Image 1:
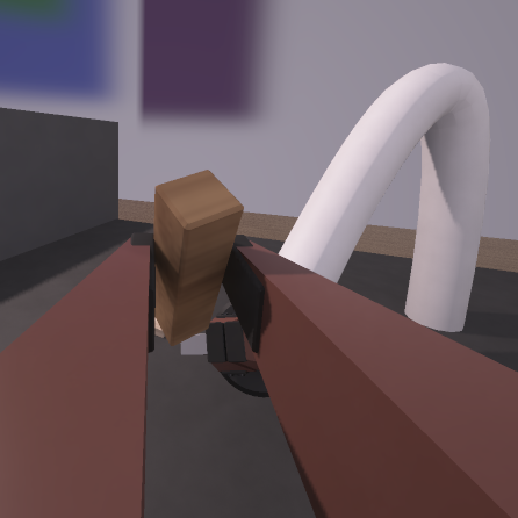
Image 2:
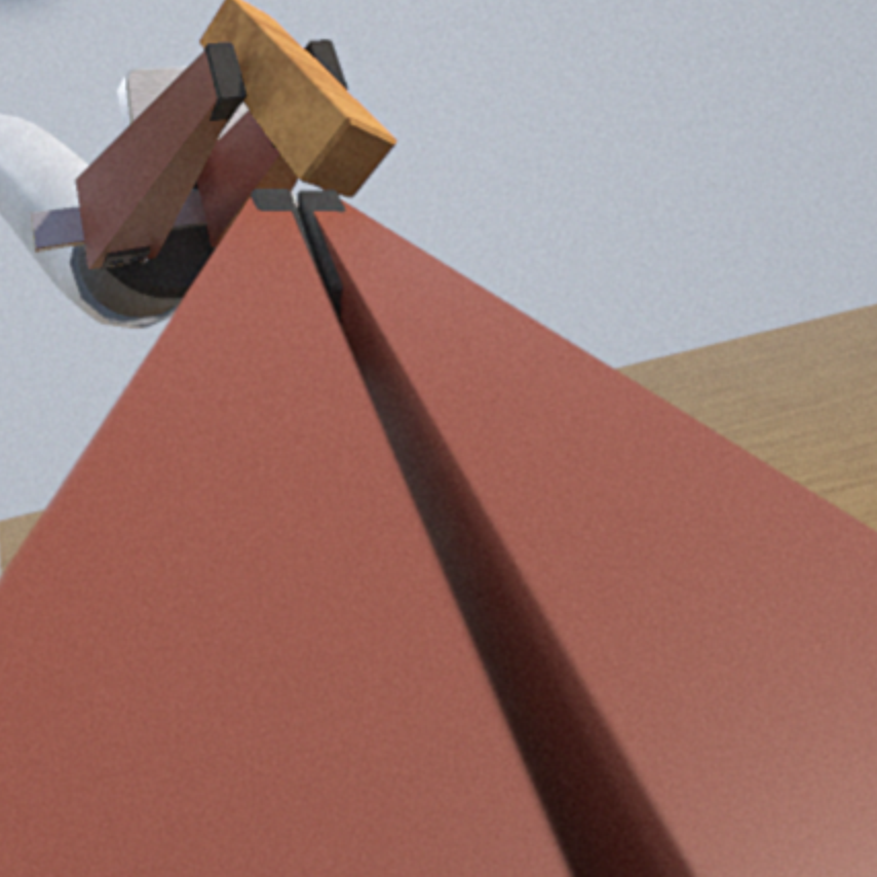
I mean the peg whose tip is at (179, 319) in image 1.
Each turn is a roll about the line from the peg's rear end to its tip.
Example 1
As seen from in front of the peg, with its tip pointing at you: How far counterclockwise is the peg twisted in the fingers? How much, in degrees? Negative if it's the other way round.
-27
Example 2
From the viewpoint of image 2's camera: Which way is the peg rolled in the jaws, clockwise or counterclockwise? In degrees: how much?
27 degrees clockwise
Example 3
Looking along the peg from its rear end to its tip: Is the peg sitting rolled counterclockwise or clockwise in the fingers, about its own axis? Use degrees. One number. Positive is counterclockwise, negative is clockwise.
+27
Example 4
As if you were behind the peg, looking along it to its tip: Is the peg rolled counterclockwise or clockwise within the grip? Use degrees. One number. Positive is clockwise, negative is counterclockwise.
-27
